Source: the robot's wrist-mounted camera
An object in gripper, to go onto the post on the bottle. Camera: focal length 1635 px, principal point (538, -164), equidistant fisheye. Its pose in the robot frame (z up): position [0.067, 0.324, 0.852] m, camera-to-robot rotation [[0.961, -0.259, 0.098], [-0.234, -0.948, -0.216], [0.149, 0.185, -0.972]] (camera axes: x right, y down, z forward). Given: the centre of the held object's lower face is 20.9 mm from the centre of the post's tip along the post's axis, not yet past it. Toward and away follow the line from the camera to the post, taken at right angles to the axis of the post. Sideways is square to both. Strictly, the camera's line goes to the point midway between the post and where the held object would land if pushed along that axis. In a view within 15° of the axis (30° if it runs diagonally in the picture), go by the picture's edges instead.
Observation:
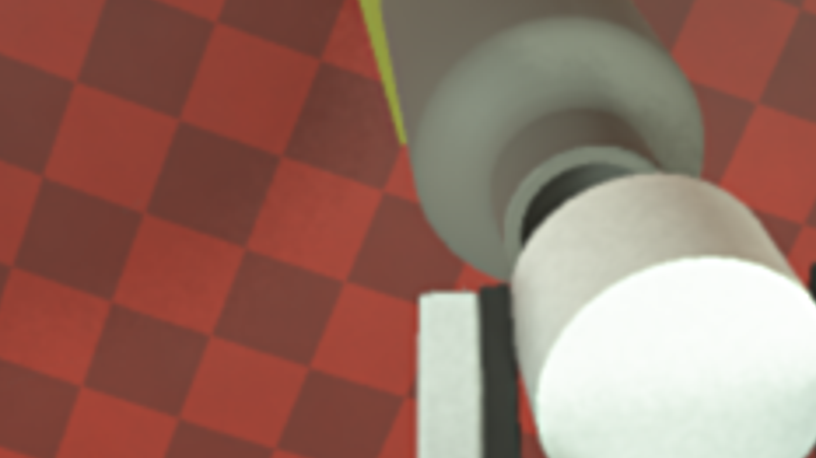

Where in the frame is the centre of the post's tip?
(593, 230)

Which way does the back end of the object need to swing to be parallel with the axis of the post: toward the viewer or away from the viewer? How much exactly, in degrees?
0°

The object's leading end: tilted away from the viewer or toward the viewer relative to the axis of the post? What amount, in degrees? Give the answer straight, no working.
0°

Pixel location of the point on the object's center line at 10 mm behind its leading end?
(673, 361)

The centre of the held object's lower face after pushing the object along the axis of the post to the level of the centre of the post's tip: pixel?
(593, 190)

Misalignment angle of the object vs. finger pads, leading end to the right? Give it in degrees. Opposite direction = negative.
-7

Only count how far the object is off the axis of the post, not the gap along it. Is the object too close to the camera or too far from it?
Too close

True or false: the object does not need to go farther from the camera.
False

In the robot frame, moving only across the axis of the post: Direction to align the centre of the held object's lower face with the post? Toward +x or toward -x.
-x

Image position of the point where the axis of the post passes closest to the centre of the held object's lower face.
(643, 343)

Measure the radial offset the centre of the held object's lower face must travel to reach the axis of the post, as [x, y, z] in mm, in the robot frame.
[-0.8, -3.8, 0.0]

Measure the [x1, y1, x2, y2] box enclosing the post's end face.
[504, 147, 681, 309]

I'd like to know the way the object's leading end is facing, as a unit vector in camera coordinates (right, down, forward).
[-0.15, -0.18, 0.97]

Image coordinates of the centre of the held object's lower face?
(643, 298)

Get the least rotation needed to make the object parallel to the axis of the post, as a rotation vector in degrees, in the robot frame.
[0, 0, 0]

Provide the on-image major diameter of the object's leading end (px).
274 px

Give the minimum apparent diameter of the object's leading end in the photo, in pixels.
235 px

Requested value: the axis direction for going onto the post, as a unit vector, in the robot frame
[0.00, 0.00, -1.00]
